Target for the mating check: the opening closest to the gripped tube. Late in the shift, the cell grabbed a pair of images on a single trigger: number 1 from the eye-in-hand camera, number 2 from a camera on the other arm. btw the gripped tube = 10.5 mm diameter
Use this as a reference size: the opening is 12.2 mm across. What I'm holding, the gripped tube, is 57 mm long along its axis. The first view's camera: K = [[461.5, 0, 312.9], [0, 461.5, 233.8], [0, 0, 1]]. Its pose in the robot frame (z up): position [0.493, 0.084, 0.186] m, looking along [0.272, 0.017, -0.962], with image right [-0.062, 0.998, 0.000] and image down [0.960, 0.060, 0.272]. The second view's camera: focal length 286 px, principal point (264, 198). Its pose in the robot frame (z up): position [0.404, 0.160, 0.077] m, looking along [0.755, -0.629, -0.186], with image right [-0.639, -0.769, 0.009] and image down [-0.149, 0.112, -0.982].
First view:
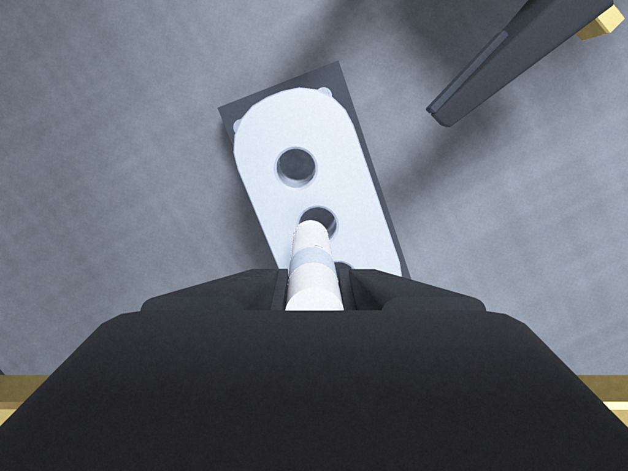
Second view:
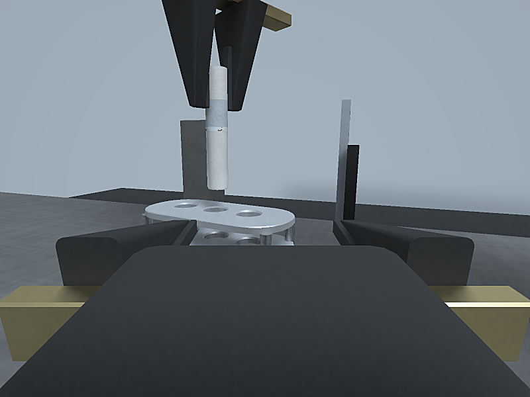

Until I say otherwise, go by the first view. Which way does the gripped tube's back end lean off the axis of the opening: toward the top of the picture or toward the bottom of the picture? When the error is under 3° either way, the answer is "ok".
ok
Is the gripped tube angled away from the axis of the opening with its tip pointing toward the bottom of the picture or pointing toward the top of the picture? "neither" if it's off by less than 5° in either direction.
neither
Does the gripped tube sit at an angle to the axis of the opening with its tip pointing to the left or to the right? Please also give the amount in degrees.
1° left
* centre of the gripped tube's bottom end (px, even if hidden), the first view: (310, 237)
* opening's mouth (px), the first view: (317, 226)
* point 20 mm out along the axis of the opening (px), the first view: (318, 245)
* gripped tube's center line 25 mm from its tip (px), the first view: (311, 261)
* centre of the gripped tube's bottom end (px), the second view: (217, 188)
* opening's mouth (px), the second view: (215, 209)
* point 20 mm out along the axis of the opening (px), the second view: (214, 170)
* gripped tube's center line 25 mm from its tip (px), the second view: (217, 138)
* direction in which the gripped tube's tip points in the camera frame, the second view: [-0.02, 0.97, 0.23]
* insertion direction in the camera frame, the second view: [-0.01, 0.98, 0.19]
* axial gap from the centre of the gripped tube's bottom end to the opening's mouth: 11 mm
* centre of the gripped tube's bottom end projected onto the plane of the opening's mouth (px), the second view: (218, 208)
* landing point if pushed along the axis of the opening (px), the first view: (310, 227)
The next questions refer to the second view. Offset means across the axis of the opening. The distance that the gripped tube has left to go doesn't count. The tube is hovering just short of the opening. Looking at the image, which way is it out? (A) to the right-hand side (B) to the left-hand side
A
